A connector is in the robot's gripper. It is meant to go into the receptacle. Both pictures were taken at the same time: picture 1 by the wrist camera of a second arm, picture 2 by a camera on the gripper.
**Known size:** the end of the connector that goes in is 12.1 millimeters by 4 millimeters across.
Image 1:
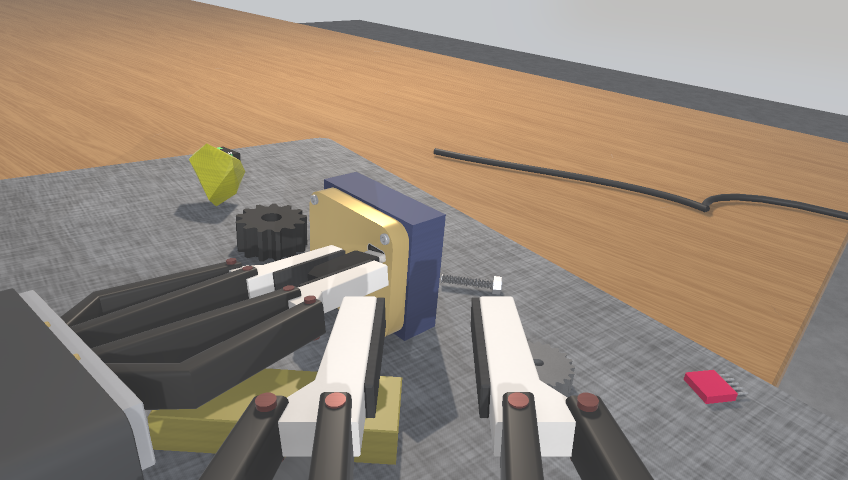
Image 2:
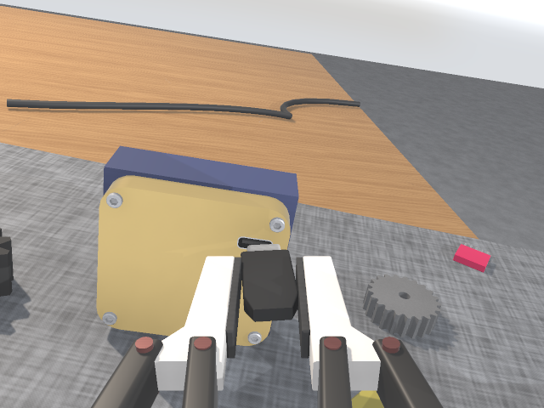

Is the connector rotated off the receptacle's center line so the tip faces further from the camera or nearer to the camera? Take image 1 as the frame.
Further
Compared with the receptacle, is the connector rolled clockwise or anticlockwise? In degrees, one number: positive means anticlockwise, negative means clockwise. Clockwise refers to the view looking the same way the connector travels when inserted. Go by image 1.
10
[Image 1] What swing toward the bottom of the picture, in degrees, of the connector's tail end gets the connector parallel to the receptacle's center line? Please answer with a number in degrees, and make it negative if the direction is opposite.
-3
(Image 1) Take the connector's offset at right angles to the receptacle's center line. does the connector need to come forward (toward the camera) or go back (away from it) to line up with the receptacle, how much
back, 2.6 mm
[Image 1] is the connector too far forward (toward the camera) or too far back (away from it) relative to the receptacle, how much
too far forward, 2.6 mm
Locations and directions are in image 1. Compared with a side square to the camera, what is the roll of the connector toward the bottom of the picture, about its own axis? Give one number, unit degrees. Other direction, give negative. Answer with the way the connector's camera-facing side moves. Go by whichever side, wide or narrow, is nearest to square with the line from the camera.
27
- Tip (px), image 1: [377, 255]
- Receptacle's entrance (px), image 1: [376, 251]
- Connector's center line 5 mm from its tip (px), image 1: [369, 258]
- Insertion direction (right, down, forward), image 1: [0.71, -0.25, 0.65]
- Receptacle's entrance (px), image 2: [255, 244]
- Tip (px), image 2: [263, 248]
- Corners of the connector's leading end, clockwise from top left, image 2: [246, 244], [280, 243], [280, 252], [247, 254]
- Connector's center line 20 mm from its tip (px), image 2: [268, 280]
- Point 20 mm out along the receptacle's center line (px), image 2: [253, 274]
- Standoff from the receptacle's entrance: 0.20 cm
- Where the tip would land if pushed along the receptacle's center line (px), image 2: [263, 245]
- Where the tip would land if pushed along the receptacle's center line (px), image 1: [380, 254]
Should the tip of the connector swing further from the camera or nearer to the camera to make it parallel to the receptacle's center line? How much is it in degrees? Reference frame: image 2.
0°
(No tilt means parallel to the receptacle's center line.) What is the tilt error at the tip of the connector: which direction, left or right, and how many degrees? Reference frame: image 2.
Left, 5°
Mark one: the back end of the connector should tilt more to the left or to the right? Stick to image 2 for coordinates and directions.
left
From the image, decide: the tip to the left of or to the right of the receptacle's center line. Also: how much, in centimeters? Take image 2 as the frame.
0.32 cm right
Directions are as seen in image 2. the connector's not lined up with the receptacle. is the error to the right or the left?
to the right
